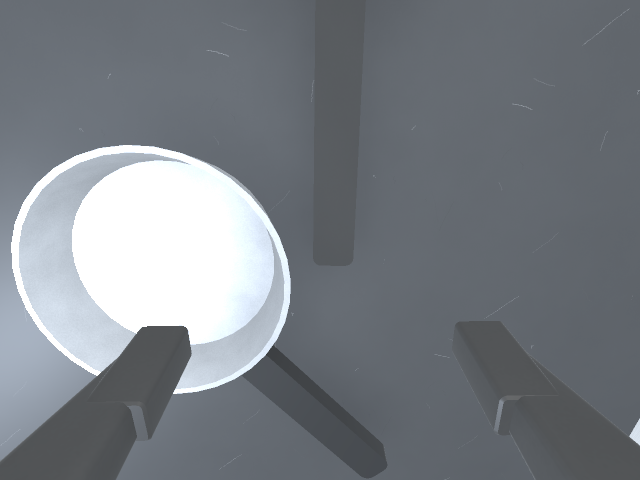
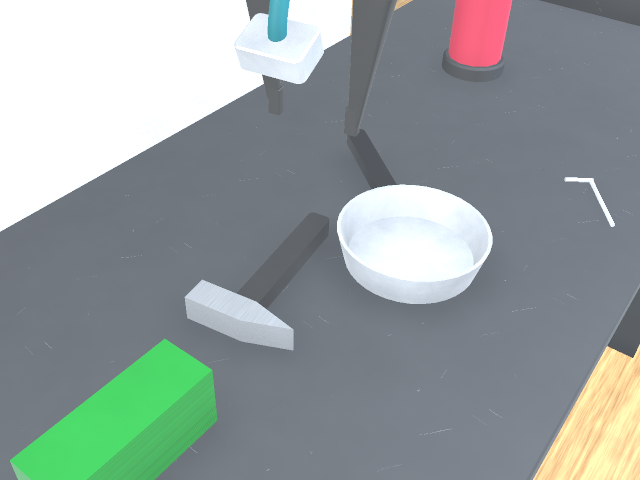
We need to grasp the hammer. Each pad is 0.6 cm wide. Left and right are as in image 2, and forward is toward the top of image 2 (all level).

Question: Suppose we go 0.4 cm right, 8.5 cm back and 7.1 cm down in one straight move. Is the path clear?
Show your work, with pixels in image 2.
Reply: Path of the gripper's tip: [313, 122] to [315, 248]
Height above the table: 15.0 cm to 7.9 cm
Nothing is in the way.
Answer: Yes.
